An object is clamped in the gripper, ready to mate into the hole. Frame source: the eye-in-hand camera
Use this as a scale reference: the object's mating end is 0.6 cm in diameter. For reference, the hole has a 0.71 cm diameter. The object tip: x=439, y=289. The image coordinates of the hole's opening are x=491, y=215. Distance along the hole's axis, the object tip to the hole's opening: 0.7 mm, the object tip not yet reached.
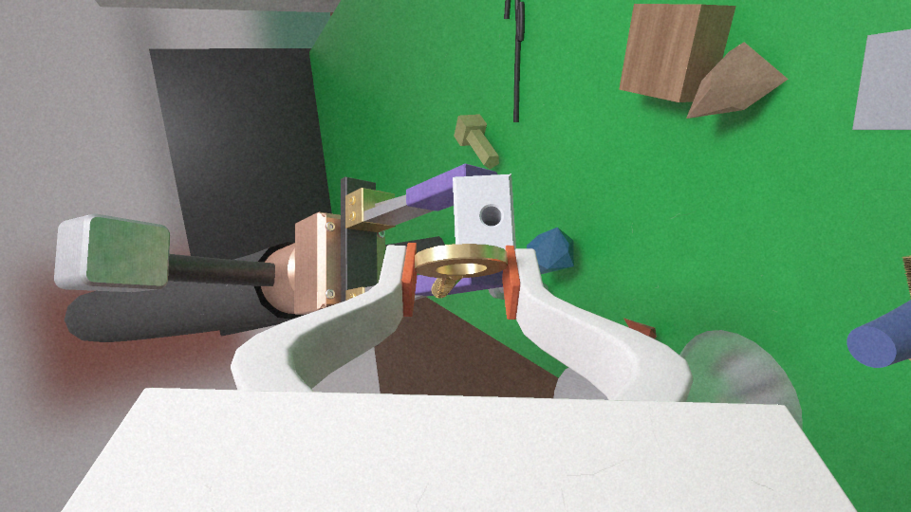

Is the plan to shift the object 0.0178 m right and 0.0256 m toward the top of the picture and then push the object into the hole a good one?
No. Swing the object's tail end 12° left and 5° toward the bottom of the picture, pivoting on its tip. Then make that move, and slide it straight in.
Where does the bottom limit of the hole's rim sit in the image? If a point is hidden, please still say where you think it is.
x=491, y=225
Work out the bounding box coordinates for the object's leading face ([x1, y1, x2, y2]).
[431, 281, 448, 298]
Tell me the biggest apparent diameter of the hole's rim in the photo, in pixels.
21 px
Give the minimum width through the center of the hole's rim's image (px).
20 px
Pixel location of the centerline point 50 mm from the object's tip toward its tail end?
x=468, y=252
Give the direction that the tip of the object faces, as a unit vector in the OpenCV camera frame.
[-0.16, 0.24, 0.96]
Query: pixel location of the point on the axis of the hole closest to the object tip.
x=491, y=215
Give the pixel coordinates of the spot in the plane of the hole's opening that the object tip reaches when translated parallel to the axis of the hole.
x=439, y=290
